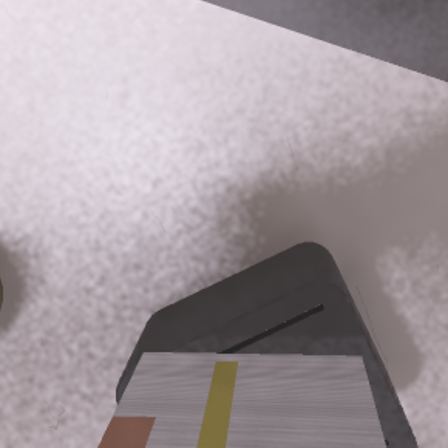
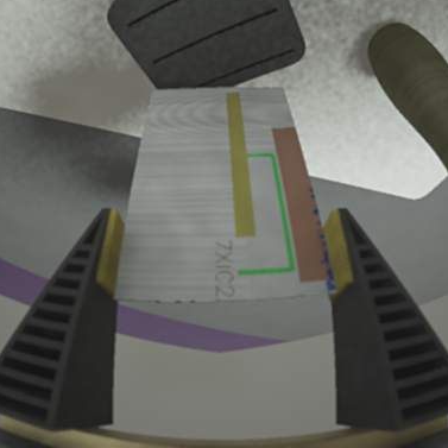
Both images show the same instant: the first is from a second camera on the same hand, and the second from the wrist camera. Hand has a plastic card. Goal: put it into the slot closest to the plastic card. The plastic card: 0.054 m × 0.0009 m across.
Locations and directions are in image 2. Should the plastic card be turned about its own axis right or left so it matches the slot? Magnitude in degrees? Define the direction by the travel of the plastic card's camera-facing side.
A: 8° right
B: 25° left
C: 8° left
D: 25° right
B
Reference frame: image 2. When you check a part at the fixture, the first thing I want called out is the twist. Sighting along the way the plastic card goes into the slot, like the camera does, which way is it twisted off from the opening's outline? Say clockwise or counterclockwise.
clockwise
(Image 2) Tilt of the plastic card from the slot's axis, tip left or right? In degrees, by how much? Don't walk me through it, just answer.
left, 2°
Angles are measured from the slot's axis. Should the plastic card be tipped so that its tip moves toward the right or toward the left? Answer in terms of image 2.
Its tip should move toward the right.
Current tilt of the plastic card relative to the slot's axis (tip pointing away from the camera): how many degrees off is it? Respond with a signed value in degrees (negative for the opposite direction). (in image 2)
+2
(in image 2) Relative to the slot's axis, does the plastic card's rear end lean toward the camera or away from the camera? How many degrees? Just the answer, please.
toward, 2°
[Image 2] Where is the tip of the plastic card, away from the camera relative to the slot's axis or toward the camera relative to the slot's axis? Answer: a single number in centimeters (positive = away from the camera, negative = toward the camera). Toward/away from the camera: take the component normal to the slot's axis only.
+0.26
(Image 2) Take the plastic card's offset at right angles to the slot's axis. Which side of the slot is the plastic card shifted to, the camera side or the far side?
The far side, 2.6 mm.
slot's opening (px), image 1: (229, 351)
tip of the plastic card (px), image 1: (251, 355)
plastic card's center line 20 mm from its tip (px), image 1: (246, 403)
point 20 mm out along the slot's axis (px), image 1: (223, 394)
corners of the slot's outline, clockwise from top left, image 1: (136, 392), (319, 305), (321, 310), (139, 397)
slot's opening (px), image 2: (232, 72)
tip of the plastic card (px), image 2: (218, 88)
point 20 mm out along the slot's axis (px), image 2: (233, 101)
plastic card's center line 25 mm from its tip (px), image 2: (219, 128)
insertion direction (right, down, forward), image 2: [0.00, -0.75, 0.66]
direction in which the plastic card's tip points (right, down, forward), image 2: [-0.04, -0.73, 0.68]
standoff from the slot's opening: 0.75 cm
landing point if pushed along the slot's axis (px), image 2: (218, 78)
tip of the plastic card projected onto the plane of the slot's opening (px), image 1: (252, 341)
